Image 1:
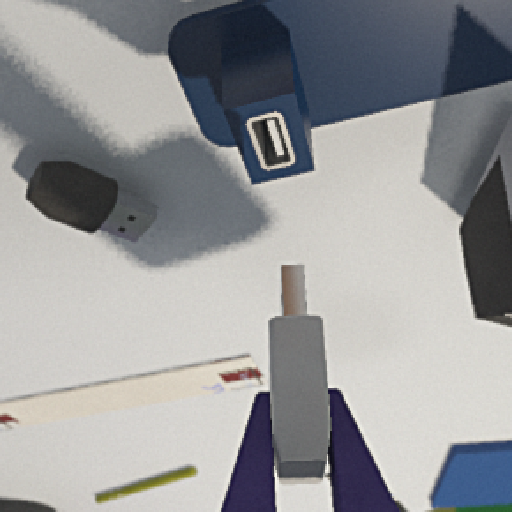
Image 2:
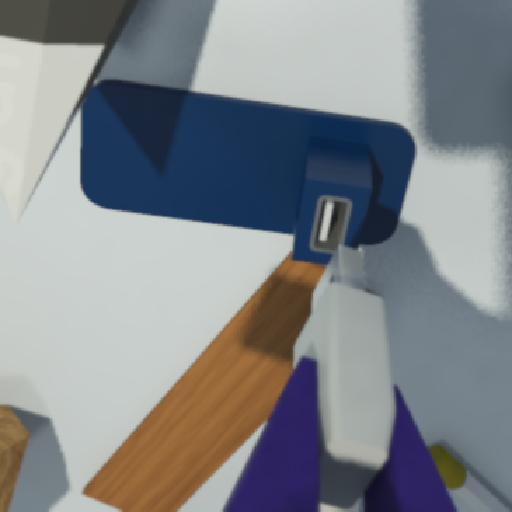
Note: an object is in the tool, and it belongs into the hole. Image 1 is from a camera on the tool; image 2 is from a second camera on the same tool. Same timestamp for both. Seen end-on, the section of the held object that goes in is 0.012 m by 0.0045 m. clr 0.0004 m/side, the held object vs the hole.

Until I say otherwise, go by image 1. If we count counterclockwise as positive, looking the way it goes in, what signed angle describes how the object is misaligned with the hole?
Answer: -14°
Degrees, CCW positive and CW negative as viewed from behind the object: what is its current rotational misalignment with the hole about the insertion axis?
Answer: -14°
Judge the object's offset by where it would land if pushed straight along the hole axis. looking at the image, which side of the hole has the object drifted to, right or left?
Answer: right
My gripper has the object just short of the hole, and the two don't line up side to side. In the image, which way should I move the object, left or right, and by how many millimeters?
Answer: Left, 1.8 mm
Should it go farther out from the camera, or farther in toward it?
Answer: Farther in toward the camera, 9.8 mm.
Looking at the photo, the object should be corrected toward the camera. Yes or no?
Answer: Yes
